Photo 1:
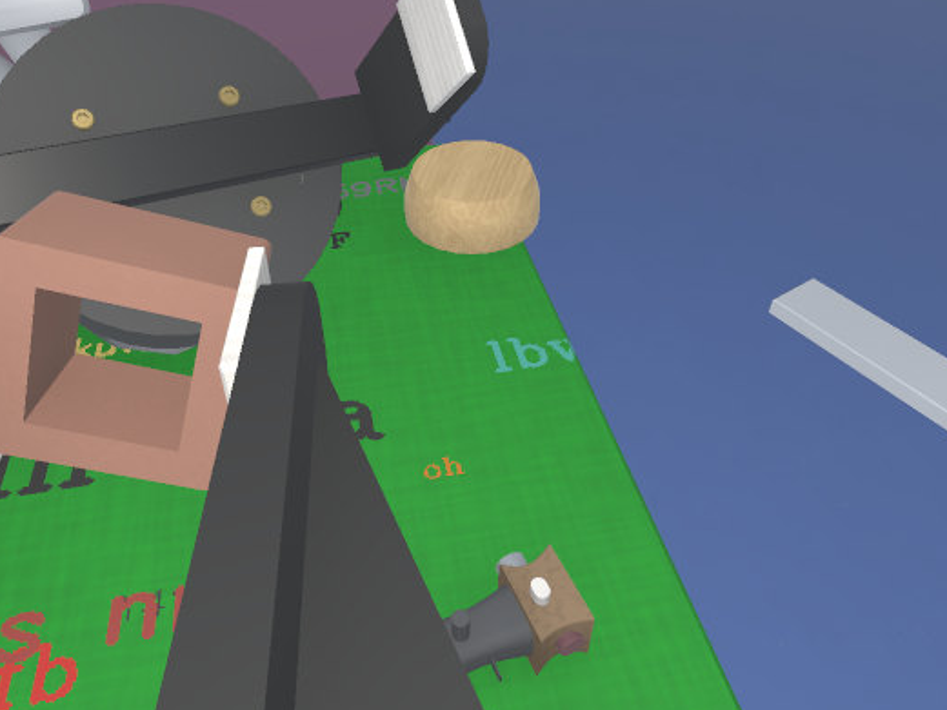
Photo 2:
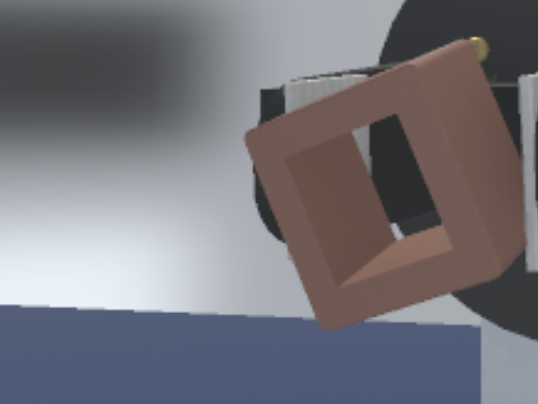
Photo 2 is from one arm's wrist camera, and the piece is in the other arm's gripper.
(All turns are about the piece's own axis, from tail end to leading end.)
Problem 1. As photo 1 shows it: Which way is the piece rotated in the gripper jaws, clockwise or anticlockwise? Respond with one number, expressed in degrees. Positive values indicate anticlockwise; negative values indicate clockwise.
-19
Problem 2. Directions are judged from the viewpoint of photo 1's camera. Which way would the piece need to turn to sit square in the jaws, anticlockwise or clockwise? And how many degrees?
Anticlockwise, 19°
